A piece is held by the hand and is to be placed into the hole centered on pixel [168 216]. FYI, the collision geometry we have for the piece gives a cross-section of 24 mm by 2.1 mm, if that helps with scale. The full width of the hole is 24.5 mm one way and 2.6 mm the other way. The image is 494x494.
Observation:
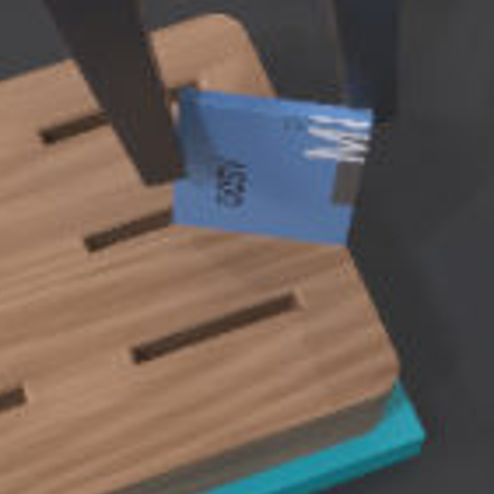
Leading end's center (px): [259, 229]
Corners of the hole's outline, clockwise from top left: [84, 236], [245, 181], [252, 196], [90, 251]
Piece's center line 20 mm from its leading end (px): [268, 155]
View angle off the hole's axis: 28°
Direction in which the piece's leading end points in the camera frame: [0.00, 0.32, 0.95]
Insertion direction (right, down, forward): [0.00, 0.32, 0.95]
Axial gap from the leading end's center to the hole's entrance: 2.5 mm
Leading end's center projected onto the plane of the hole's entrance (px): [257, 237]

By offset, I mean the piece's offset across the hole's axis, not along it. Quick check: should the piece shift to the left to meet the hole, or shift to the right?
It should shift to the left.

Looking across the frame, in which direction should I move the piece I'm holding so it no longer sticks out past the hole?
To the left.

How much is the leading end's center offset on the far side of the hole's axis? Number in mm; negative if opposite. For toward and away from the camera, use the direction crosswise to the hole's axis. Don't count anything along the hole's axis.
-2.2

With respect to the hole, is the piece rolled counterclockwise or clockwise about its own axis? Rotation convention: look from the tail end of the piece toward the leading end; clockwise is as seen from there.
Clockwise

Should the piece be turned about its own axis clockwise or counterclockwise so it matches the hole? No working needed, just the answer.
Counterclockwise

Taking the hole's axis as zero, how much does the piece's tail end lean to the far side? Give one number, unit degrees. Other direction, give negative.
0

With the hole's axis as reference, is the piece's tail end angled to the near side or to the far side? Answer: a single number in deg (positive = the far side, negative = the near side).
0

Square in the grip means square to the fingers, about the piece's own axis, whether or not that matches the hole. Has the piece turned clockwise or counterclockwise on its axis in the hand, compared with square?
Clockwise
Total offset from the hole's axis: 12.9 mm
